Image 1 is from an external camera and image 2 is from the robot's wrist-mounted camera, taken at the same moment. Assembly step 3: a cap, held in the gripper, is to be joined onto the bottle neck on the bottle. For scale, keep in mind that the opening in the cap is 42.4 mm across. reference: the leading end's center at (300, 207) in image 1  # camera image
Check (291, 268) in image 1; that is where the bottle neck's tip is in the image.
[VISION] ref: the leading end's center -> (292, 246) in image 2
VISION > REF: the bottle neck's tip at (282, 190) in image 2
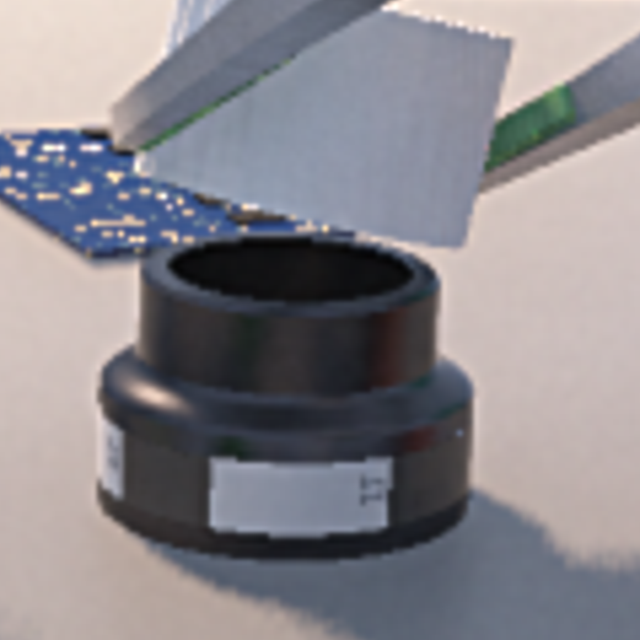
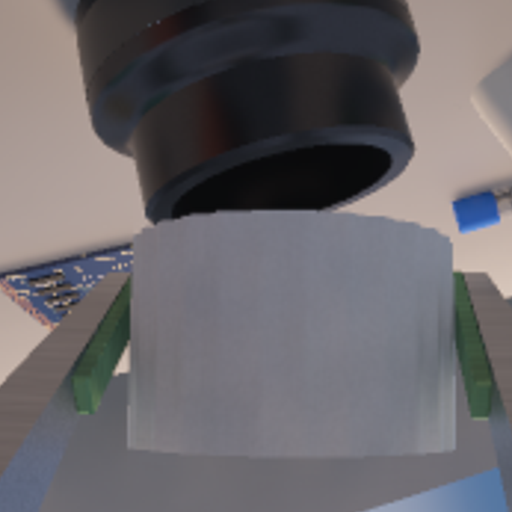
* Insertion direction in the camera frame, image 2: [-0.26, -0.94, 0.21]
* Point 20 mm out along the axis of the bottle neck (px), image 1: (295, 127)
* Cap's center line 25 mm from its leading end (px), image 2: (291, 418)
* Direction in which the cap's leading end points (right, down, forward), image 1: [-0.24, 0.96, 0.11]
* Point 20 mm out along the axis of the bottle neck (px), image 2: (316, 318)
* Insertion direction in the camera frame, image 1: [-0.06, 0.95, 0.30]

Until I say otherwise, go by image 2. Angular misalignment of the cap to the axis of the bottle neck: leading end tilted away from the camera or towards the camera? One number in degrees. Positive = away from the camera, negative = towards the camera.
-2

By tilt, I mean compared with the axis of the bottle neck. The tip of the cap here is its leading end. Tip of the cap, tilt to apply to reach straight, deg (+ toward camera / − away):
-2°
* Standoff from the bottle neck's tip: 8.9 mm
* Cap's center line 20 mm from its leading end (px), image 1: (334, 65)

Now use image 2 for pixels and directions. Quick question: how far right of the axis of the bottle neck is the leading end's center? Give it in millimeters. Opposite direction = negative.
-0.6

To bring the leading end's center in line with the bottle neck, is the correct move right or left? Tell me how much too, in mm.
Right, 0.6 mm
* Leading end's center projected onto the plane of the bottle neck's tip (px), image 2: (278, 190)

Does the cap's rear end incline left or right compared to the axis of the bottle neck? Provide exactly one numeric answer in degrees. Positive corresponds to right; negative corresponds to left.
-15
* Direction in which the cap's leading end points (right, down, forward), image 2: [0.00, -0.98, 0.19]
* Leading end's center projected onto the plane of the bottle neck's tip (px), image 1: (298, 269)

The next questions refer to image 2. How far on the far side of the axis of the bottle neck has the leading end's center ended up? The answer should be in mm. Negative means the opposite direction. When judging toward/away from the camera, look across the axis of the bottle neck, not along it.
-0.9

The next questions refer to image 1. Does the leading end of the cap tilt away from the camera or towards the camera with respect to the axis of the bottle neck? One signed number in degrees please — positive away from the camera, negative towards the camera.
-10

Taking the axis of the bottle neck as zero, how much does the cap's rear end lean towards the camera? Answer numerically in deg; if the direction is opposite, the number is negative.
-10

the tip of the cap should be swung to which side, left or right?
right

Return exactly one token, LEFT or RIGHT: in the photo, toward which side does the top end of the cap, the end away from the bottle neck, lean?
RIGHT
